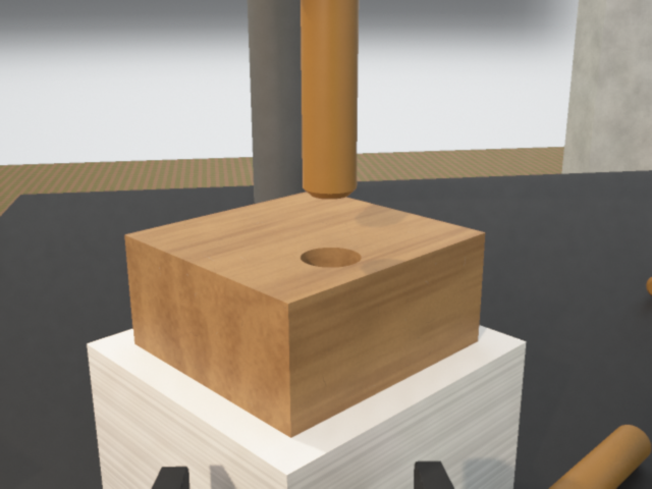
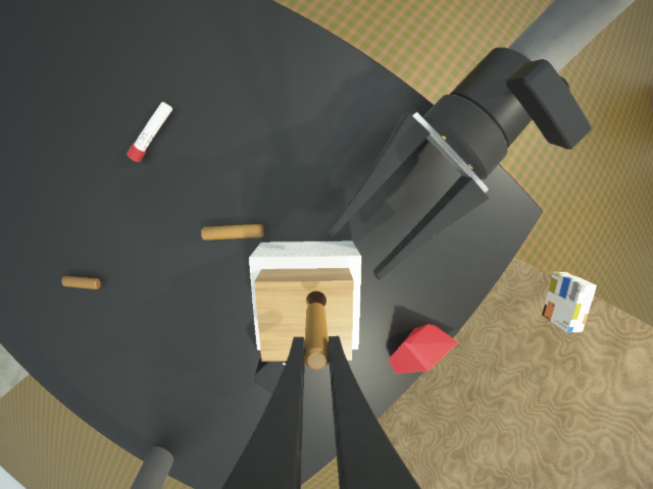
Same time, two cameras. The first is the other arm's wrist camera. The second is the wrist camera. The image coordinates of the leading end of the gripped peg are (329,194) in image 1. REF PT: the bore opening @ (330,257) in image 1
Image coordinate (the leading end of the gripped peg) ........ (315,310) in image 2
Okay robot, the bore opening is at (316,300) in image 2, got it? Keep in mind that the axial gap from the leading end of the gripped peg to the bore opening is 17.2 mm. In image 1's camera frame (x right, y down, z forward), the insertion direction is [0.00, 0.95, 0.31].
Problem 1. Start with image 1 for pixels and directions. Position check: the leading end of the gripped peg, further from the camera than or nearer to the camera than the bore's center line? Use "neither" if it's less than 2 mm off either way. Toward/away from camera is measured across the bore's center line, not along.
neither
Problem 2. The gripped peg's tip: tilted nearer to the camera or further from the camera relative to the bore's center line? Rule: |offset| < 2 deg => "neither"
neither
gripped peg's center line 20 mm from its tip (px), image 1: (329,118)
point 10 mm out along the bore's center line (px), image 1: (330,221)
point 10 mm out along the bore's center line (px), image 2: (316,305)
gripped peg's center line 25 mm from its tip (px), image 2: (316,325)
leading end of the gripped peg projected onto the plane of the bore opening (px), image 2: (315,301)
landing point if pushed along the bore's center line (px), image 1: (329,256)
